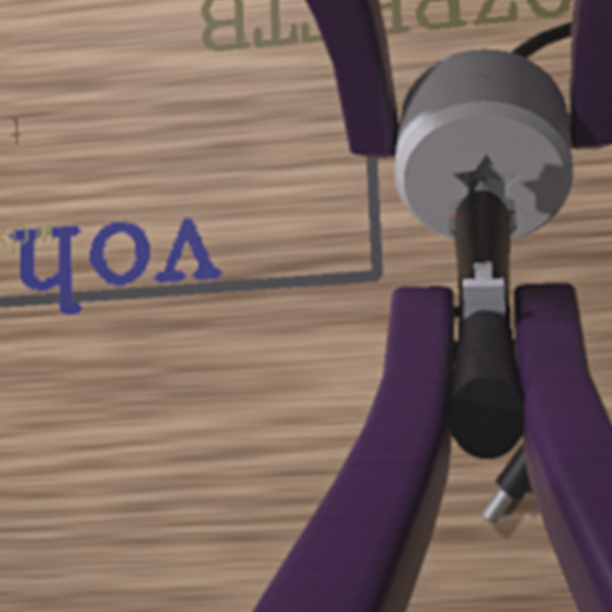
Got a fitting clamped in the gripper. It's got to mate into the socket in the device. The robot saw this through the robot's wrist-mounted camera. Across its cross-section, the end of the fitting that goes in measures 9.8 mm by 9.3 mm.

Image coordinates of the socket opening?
[486, 183]
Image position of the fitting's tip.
[481, 208]
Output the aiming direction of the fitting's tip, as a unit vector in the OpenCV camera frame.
[0.00, -0.64, 0.77]
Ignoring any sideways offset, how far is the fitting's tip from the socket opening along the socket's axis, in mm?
10.2 mm
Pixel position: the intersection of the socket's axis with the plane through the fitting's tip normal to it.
[486, 225]
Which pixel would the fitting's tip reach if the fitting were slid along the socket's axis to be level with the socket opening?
[482, 166]
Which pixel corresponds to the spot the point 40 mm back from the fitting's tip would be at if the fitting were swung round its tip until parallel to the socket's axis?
[479, 425]
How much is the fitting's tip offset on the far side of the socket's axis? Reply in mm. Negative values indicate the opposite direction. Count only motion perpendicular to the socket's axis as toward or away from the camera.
-3.3
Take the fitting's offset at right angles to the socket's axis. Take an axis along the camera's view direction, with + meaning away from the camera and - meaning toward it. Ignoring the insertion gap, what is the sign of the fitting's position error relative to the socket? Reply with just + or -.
-
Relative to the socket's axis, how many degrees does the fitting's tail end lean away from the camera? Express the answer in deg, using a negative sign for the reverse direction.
-10
